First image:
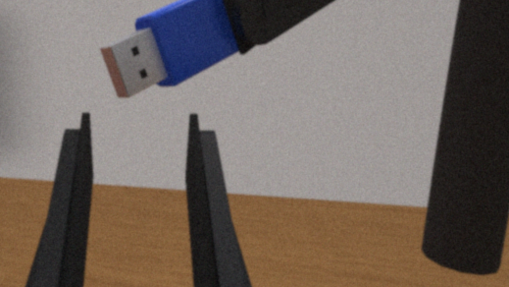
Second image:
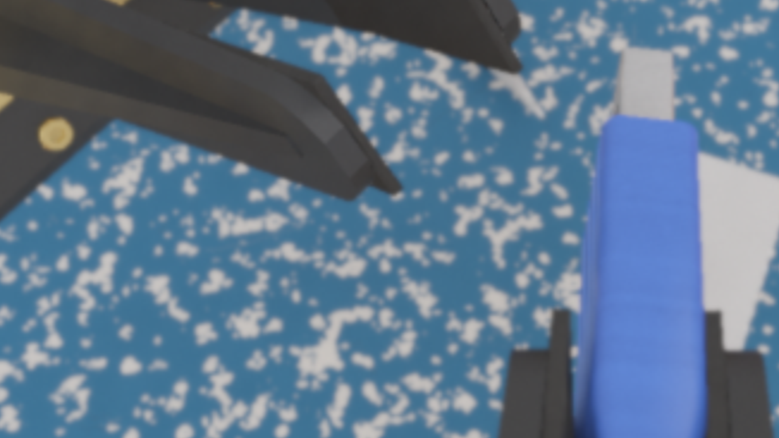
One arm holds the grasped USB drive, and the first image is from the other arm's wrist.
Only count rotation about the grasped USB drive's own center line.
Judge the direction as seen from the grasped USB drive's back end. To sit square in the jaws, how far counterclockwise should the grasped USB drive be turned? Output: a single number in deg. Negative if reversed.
8

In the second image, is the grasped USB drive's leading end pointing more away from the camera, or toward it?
away

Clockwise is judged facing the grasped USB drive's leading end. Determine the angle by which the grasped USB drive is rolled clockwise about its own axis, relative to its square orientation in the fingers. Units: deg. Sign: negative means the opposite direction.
-8
